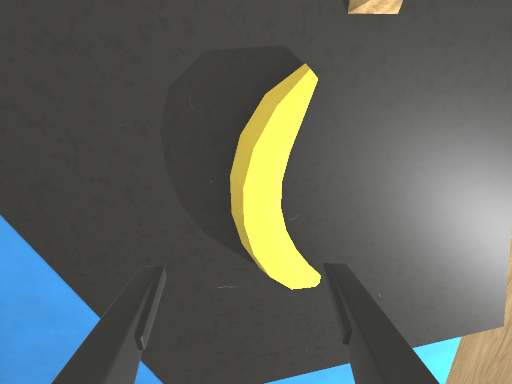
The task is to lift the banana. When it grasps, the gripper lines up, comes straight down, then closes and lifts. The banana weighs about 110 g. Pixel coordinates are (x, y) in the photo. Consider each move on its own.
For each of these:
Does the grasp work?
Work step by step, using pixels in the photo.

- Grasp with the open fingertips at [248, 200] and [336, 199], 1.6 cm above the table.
Way in: a finger hits the banana at [246, 215].
Answer: No.

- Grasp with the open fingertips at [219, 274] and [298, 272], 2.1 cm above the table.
Way in: a finger hits the banana at [299, 275].
Answer: No.
